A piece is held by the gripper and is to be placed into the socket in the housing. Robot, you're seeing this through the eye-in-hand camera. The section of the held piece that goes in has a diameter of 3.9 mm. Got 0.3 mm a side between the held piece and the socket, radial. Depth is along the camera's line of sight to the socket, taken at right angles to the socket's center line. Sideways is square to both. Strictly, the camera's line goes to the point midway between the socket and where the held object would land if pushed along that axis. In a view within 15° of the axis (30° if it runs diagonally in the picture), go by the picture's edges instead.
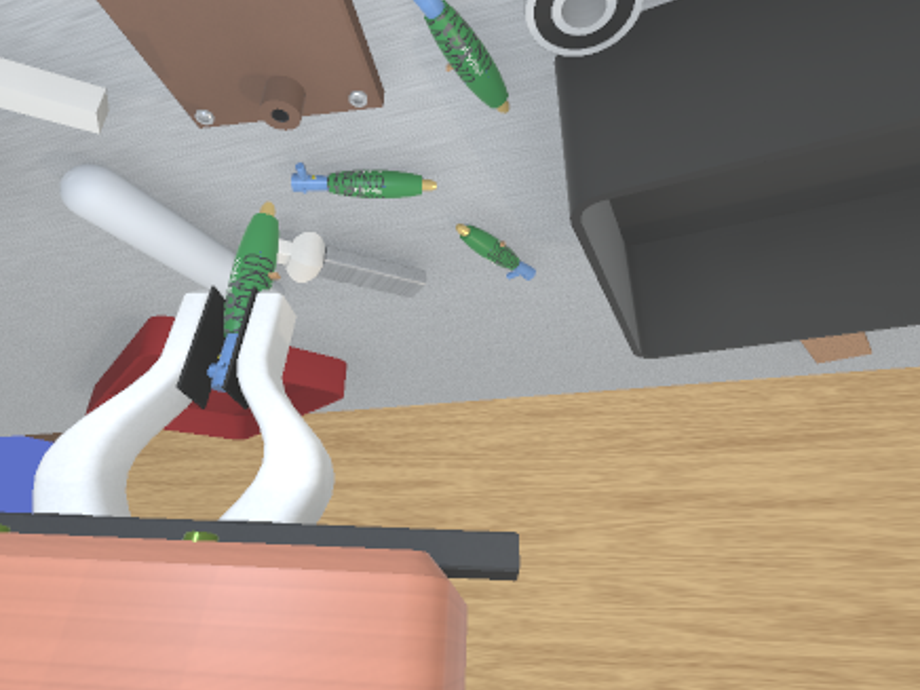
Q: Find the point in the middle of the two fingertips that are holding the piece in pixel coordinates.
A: (243, 299)
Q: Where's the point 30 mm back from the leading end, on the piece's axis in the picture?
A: (245, 306)
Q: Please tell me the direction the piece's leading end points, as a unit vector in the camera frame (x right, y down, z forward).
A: [0.04, -0.89, 0.45]
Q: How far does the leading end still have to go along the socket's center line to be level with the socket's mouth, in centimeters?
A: 2.28 cm
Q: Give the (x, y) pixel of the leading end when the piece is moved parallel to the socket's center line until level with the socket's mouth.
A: (282, 138)
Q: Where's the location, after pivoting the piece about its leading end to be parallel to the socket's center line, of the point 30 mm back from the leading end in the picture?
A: (248, 306)
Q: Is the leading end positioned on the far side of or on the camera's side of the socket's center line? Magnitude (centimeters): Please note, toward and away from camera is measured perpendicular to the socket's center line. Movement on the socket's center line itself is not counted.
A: Far side, 0.86 cm
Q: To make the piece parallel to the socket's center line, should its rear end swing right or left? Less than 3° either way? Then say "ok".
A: ok
